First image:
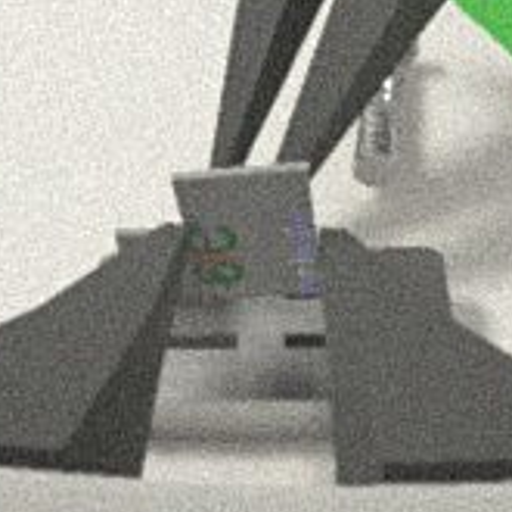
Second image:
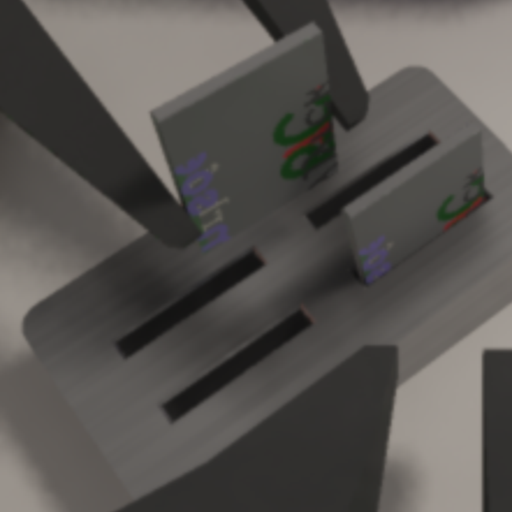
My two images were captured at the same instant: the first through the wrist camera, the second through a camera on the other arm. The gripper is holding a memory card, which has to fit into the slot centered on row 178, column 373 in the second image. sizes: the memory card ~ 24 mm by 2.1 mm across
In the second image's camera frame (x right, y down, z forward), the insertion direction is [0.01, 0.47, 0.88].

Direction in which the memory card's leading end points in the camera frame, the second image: [-0.06, 0.50, 0.87]
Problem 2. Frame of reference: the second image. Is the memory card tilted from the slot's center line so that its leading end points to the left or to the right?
Left
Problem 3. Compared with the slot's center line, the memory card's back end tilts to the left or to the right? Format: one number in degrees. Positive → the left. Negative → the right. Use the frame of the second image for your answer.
-4
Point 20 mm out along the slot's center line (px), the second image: (358, 107)
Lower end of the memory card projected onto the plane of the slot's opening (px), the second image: (284, 250)
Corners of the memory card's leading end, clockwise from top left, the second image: (195, 245), (330, 163), (338, 172), (203, 255)
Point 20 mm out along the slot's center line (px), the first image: (163, 277)
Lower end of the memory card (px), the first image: (263, 293)
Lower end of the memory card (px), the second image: (268, 208)
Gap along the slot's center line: 1.30 cm
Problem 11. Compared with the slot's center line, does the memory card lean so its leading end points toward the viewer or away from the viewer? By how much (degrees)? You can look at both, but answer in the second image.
Toward, 1°
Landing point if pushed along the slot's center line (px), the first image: (266, 334)
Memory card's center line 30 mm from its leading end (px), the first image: (240, 178)
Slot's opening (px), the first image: (177, 340)
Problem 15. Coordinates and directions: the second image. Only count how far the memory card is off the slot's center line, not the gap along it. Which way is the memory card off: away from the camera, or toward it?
toward
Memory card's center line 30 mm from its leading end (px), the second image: (240, 80)
